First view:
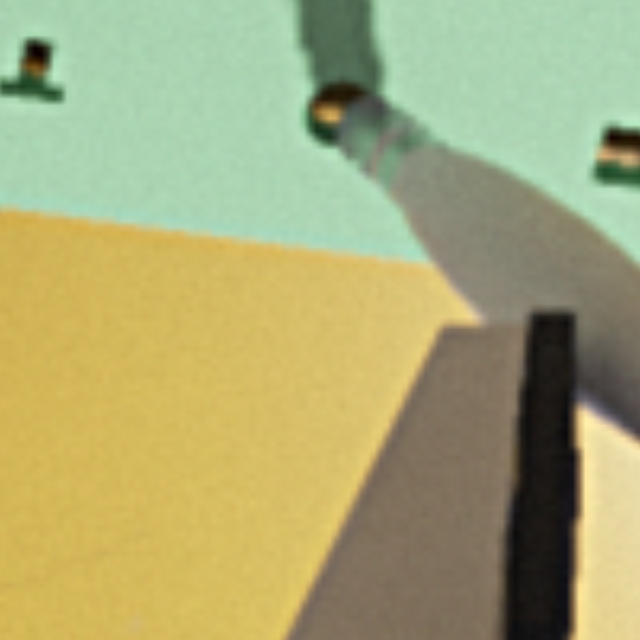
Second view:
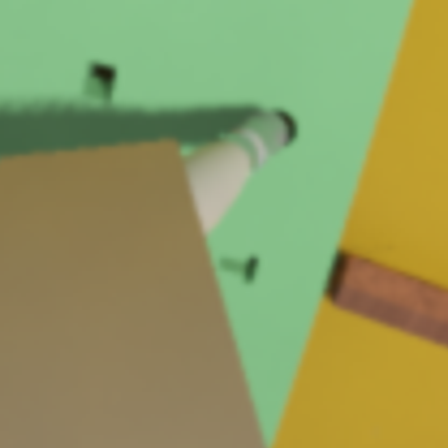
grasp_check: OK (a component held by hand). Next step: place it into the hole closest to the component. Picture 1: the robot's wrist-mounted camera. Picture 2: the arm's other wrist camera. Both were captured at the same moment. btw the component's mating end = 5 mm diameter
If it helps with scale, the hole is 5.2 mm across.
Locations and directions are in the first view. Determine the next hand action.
Swing the component's back end 16° to the left and 10° further from the camera, pivoting on its tip. Shift the component 1.8 mm to the left. Then slide it straight in.
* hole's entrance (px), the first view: (341, 115)
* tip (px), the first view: (369, 130)
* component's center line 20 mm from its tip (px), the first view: (472, 218)
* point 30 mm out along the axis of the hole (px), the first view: (363, 356)
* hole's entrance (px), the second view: (275, 128)
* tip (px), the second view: (266, 130)
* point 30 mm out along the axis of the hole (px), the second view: (226, 296)
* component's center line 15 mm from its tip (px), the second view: (217, 172)
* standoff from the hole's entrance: 3.2 mm
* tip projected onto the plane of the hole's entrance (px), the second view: (271, 115)
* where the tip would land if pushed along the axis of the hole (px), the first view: (366, 108)
